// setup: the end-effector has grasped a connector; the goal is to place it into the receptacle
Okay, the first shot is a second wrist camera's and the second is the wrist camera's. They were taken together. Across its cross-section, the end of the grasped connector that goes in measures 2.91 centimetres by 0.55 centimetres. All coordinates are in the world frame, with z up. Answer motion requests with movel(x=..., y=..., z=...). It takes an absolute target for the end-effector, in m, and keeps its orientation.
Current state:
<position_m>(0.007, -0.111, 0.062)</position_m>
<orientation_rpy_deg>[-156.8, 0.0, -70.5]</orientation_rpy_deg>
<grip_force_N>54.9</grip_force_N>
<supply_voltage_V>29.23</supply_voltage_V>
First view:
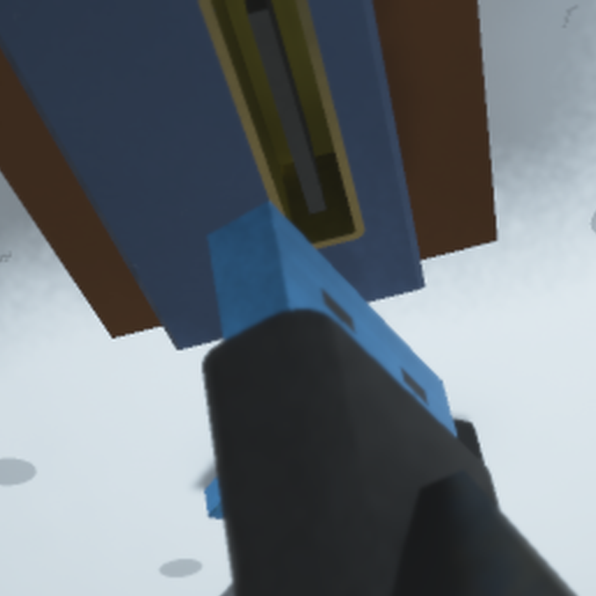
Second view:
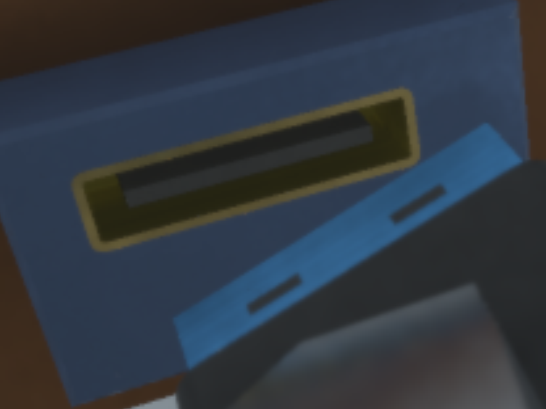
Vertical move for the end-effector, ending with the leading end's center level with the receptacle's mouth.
movel(x=0.007, y=-0.111, z=0.044)

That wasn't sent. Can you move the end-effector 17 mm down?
movel(x=0.007, y=-0.111, z=0.045)
